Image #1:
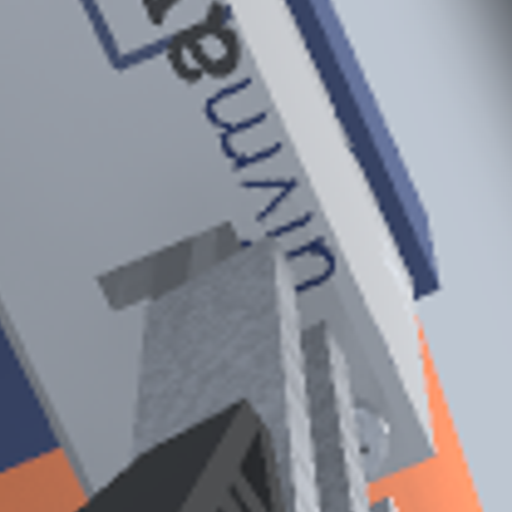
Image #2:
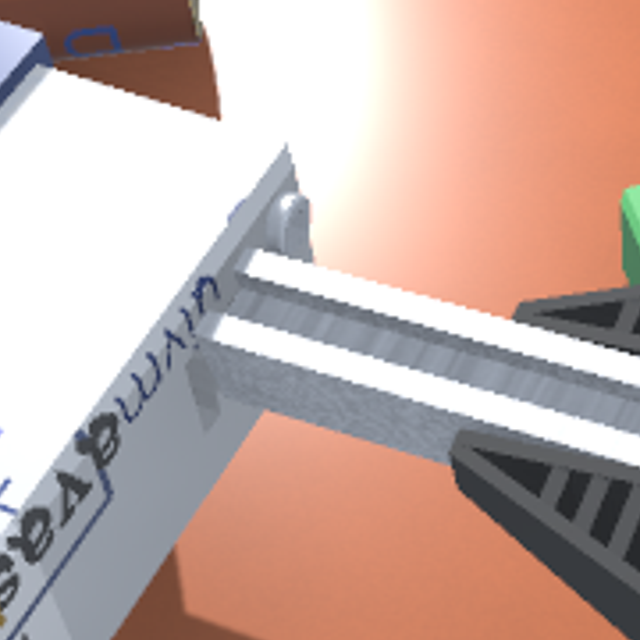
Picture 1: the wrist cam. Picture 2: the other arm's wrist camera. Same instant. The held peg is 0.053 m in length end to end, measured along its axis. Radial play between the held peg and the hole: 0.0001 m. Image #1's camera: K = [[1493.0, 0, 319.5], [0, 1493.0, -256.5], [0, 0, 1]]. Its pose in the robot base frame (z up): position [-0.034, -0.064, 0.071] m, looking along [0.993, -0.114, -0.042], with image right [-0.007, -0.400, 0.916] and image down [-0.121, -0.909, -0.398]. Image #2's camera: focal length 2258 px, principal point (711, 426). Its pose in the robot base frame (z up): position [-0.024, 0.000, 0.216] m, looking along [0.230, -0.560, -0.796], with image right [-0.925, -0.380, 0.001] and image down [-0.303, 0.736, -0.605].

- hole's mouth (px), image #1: (192, 312)
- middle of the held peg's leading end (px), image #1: (245, 328)
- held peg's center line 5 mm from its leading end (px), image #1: (246, 360)
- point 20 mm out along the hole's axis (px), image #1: (168, 468)
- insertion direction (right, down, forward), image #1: [-0.01, -0.12, 0.99]
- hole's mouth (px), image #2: (223, 360)
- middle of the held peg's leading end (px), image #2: (235, 322)
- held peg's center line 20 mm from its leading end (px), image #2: (412, 374)
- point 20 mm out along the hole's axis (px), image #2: (401, 421)
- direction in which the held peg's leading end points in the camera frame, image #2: [-0.92, -0.27, 0.29]
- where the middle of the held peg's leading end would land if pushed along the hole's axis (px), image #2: (231, 321)
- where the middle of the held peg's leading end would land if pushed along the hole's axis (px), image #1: (245, 324)
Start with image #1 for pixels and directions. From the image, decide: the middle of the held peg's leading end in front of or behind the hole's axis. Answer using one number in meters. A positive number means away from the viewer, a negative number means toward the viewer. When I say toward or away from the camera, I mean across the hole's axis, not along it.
0.0005
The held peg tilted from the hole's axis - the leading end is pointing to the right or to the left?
left
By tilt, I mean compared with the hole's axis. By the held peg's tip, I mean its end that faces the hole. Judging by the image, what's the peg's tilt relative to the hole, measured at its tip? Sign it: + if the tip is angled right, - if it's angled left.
-3°
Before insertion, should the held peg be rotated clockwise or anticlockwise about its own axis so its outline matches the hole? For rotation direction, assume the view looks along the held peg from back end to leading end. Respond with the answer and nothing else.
clockwise
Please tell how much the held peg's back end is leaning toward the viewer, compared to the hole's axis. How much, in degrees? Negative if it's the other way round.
2
